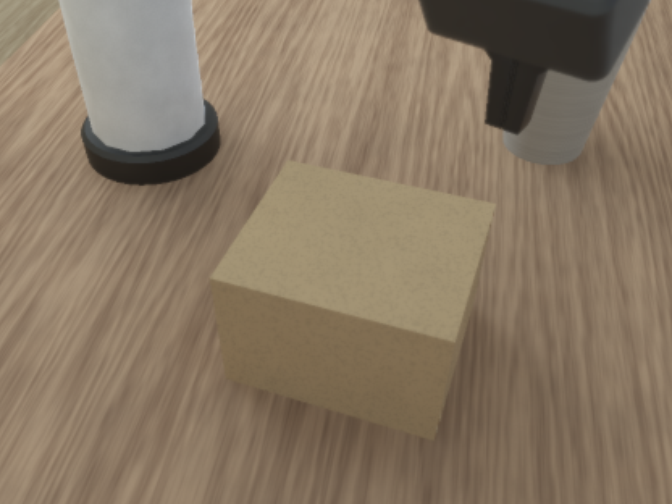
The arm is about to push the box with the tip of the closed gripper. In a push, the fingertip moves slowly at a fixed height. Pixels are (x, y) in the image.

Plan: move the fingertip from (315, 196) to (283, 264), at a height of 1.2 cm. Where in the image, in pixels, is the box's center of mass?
(357, 293)

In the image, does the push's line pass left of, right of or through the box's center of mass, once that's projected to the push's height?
Left of it

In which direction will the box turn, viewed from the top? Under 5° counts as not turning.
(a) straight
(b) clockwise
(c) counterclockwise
c
